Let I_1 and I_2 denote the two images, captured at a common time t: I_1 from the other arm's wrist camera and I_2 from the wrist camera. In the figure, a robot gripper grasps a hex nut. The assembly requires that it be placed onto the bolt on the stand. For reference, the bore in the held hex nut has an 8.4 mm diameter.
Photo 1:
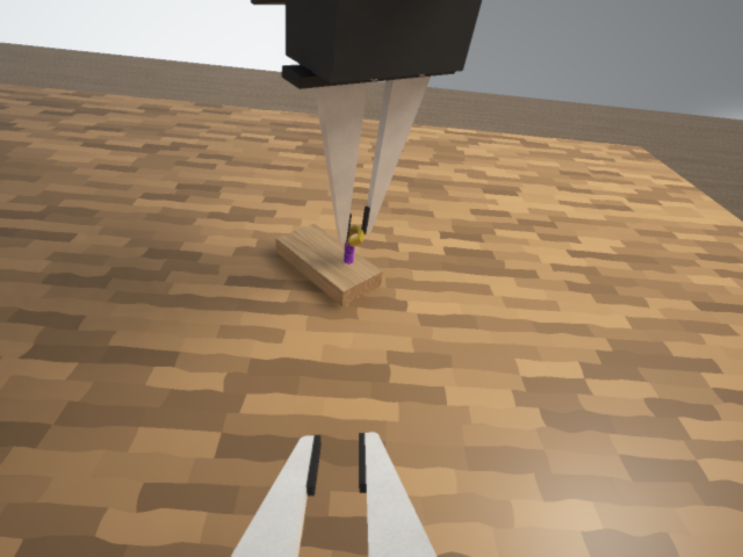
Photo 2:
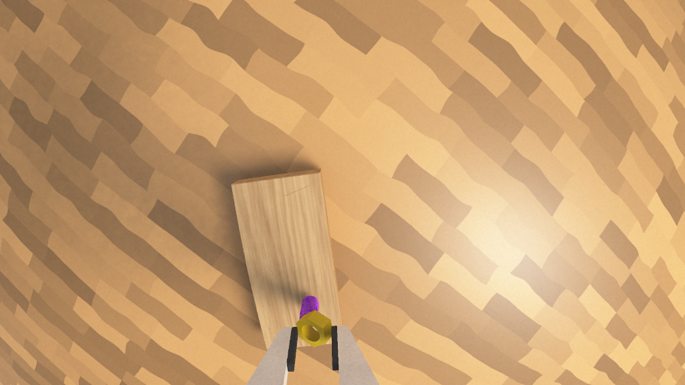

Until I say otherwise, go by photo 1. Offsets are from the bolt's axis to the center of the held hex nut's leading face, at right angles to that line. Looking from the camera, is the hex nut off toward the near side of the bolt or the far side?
Far side
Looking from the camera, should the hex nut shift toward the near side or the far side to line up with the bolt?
Near side
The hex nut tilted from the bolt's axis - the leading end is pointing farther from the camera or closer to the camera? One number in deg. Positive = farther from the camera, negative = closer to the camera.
23
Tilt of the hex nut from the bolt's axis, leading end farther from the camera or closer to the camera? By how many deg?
farther, 23 degrees
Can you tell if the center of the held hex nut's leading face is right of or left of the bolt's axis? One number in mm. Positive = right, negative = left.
4
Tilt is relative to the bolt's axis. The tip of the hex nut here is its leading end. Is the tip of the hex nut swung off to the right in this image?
Yes.
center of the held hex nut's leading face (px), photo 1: (355, 238)
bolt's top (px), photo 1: (349, 243)
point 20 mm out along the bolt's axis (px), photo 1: (351, 220)
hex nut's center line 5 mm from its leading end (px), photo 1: (353, 234)
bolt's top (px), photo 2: (308, 320)
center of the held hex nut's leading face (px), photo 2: (318, 324)
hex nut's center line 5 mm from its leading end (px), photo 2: (312, 330)
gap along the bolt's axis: 3 mm
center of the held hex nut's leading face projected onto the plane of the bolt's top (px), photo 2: (319, 320)
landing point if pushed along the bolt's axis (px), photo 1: (354, 242)
